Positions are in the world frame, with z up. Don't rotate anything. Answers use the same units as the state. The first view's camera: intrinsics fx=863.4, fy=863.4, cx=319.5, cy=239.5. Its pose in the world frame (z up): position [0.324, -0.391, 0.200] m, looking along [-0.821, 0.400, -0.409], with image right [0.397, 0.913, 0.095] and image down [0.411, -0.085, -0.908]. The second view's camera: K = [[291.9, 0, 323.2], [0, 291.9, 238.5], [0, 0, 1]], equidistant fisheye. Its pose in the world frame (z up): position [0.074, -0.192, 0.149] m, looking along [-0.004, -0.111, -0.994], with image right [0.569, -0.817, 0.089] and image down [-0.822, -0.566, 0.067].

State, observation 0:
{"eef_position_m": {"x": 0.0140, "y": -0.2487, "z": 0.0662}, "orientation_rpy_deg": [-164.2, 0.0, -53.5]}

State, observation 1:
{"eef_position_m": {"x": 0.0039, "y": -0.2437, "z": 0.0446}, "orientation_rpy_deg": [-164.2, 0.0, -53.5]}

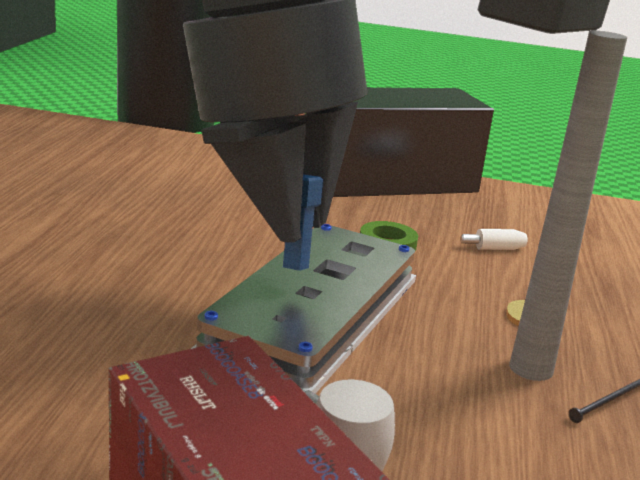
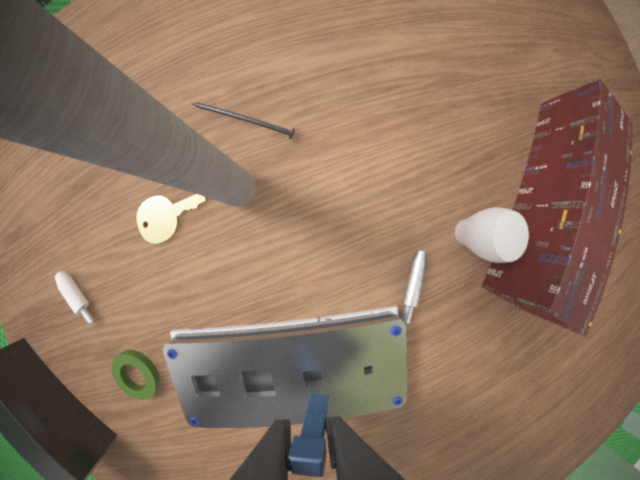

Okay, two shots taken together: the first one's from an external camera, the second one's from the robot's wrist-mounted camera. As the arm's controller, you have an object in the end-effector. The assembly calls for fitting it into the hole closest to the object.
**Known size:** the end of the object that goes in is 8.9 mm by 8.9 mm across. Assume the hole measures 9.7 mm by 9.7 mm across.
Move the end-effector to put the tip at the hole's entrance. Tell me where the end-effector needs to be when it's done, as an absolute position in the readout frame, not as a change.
{"x": 0.0077, "y": -0.2379, "z": 0.0333}

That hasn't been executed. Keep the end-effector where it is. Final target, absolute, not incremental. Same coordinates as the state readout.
{"x": 0.0039, "y": -0.2437, "z": 0.0446}

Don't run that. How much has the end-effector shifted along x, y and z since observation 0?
{"x": -0.0101, "y": 0.0050, "z": -0.0216}
